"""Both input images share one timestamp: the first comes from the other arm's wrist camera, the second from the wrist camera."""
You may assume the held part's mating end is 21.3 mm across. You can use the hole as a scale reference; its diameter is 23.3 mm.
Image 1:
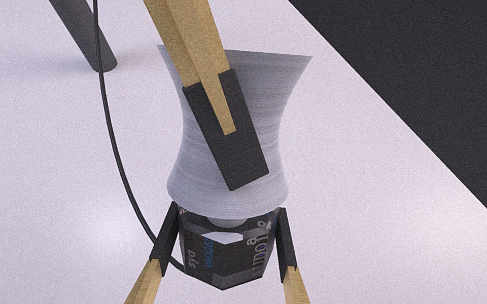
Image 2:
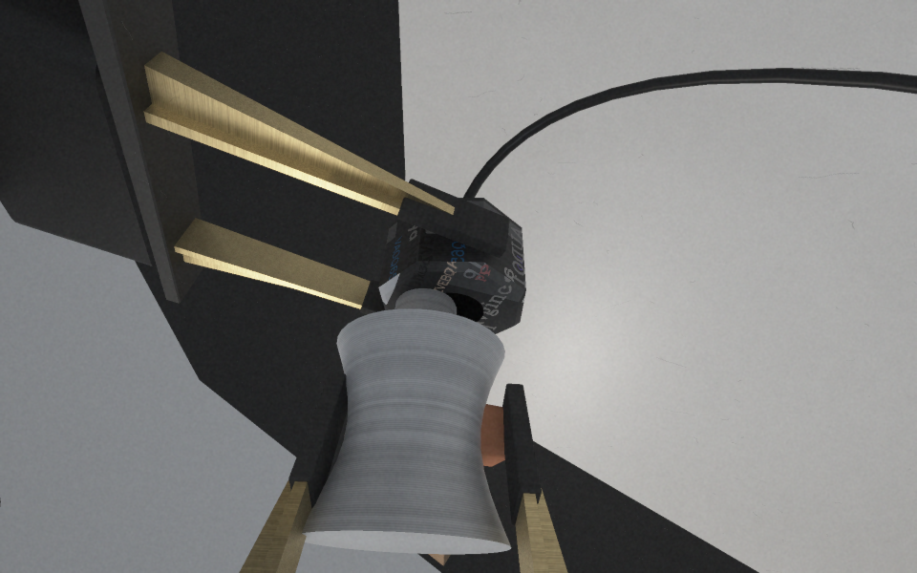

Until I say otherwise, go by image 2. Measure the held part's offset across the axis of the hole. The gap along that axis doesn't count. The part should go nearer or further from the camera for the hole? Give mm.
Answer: Further, 3.2 mm.

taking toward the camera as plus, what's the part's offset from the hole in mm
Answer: +3.2 mm

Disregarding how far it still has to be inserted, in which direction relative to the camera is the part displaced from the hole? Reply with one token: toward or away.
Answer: toward

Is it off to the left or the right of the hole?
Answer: left

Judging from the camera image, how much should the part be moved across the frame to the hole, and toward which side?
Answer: 9.2 mm toward the right

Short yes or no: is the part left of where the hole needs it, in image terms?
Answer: Yes
